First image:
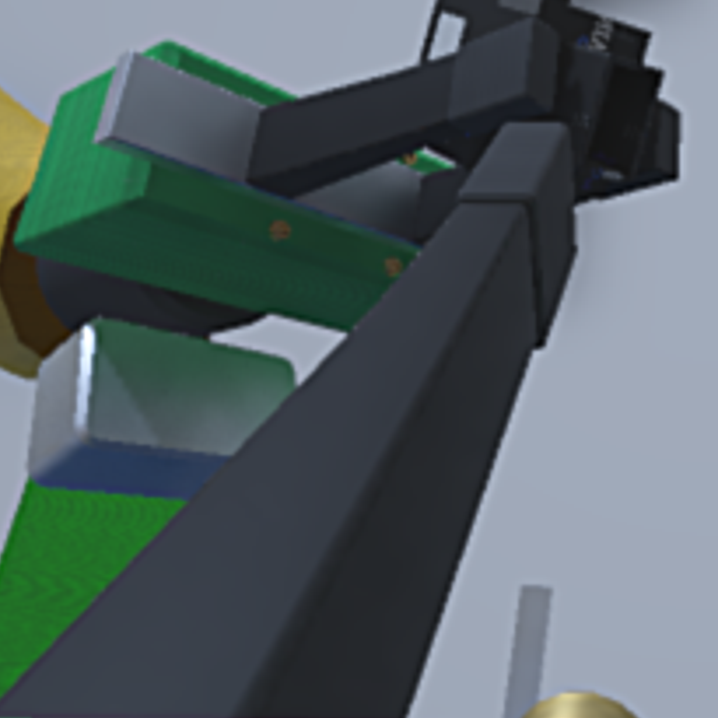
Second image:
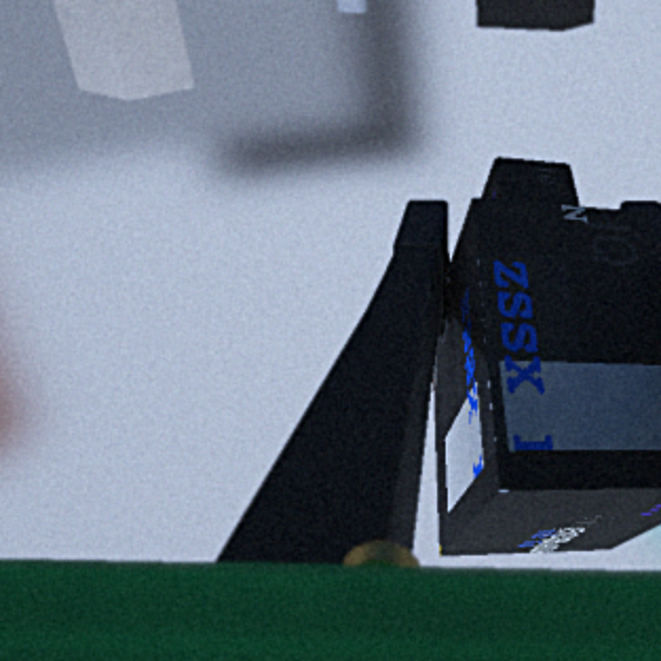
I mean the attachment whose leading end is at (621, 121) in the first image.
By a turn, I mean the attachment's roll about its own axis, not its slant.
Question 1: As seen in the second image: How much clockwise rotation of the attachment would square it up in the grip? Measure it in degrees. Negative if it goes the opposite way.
-12.6

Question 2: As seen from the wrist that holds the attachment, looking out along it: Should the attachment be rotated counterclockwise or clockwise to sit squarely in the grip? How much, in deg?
counterclockwise, 12.6 deg
